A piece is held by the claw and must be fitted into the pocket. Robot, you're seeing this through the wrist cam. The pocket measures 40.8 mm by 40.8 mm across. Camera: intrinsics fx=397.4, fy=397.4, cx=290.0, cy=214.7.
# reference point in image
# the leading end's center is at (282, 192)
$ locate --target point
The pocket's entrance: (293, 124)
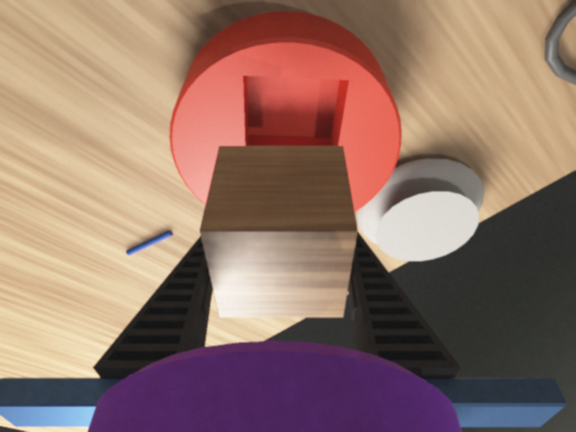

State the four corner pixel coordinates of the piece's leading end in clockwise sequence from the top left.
(219, 145), (343, 145), (333, 231), (231, 231)
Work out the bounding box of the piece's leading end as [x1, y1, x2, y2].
[219, 145, 343, 231]
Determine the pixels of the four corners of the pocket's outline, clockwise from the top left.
(242, 75), (349, 80), (335, 164), (245, 162)
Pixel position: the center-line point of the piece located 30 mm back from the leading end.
(280, 261)
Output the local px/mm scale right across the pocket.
2.4
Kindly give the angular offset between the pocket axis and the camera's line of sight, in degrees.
31.6 degrees
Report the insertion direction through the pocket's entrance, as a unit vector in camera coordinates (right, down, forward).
[-0.02, -0.70, 0.71]
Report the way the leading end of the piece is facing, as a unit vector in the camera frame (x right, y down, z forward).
[0.00, -0.69, 0.72]
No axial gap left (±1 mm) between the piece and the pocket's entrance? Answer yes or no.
No
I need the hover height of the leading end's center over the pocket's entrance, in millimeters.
44.3 mm
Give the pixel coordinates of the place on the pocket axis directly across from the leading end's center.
(296, 194)
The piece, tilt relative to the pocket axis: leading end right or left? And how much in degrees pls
Right, 1.0 degrees
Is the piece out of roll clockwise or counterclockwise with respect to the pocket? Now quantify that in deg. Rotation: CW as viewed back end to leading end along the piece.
Counterclockwise, 3.1 degrees
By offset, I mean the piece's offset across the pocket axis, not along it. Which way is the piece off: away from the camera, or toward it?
toward
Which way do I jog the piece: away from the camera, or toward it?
away
